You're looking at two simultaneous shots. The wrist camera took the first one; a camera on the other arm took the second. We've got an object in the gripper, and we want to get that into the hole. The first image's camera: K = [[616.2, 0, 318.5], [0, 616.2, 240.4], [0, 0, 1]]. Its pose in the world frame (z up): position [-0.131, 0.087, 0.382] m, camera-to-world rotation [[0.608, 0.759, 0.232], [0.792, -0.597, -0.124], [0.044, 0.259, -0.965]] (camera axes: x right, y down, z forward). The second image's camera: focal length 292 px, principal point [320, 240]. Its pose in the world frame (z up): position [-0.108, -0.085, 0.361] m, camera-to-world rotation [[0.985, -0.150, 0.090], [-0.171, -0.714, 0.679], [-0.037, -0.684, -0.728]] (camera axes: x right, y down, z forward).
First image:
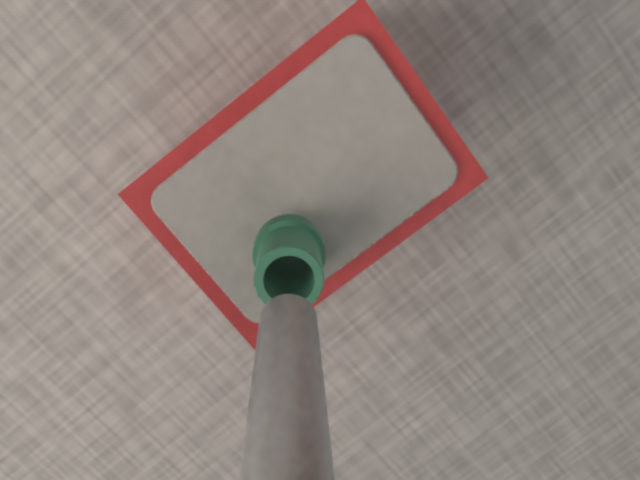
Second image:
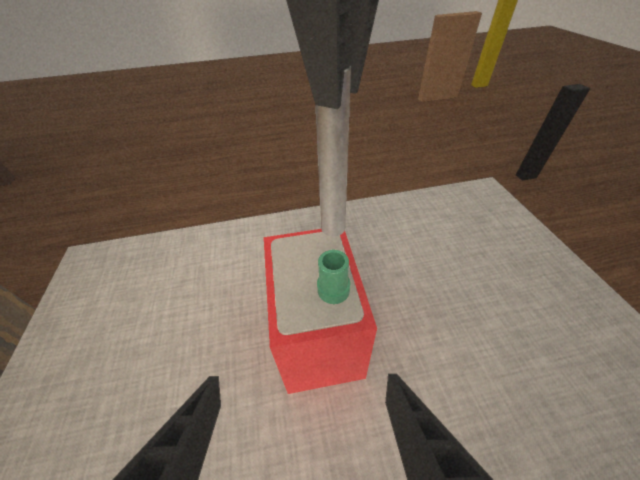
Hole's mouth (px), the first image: [288, 280]
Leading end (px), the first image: [288, 321]
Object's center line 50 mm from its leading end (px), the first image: [287, 422]
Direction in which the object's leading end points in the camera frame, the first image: [-0.04, -0.26, 0.96]
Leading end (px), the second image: [333, 227]
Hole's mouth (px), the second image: [333, 260]
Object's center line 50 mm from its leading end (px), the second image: [332, 158]
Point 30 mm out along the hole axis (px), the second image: [333, 231]
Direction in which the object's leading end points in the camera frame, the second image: [0.04, 0.68, 0.73]
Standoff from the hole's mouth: 33.8 mm
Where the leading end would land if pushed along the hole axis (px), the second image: [333, 261]
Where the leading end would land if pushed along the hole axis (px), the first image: [288, 280]
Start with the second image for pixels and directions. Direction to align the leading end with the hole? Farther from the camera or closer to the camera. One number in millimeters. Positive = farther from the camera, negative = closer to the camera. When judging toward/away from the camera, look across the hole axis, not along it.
+0.1
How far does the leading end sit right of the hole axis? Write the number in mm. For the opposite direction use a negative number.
0.0
